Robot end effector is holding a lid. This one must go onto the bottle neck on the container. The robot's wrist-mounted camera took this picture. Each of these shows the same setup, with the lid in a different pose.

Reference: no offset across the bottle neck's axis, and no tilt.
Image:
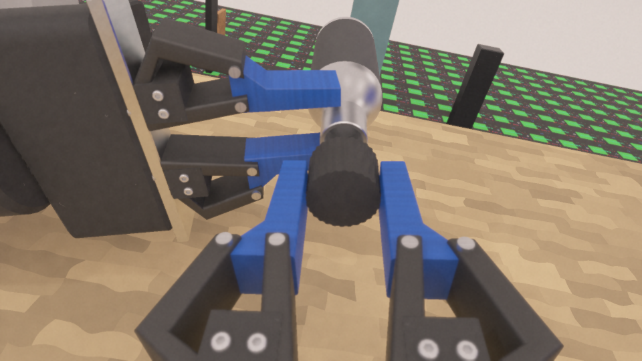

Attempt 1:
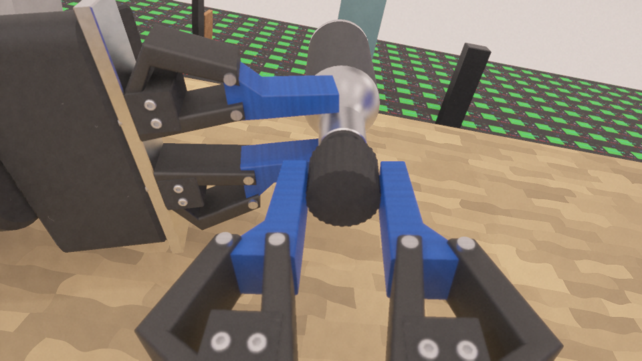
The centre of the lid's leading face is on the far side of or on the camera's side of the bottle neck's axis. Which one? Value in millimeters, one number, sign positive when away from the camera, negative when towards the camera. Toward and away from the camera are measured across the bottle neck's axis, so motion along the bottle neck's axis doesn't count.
0
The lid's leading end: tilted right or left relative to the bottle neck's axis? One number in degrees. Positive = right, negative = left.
2
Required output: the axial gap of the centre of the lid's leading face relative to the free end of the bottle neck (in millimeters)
10 mm
